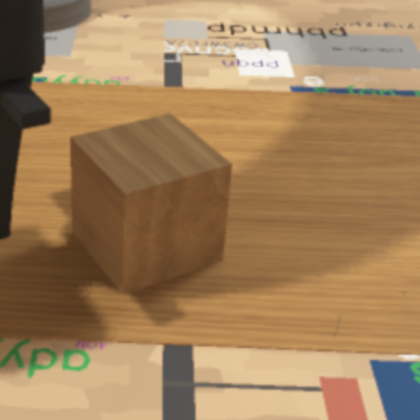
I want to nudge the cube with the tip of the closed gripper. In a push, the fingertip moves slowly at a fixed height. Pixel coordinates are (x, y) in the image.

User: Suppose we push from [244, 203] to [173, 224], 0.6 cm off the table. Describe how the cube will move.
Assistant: It slides along with almost no turn.
